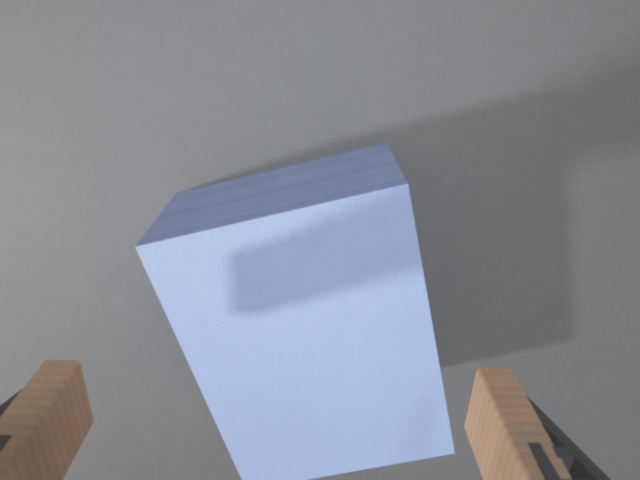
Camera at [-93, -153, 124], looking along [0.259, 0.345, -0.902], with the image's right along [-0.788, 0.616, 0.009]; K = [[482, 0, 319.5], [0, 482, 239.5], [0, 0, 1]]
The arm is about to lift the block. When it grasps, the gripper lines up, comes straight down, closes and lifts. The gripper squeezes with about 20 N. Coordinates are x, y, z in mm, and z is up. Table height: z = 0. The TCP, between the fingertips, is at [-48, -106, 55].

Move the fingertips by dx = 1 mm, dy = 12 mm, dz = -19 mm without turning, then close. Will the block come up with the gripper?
No

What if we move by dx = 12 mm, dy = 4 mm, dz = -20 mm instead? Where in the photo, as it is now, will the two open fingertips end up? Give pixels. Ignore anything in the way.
[102, 363] and [407, 368]
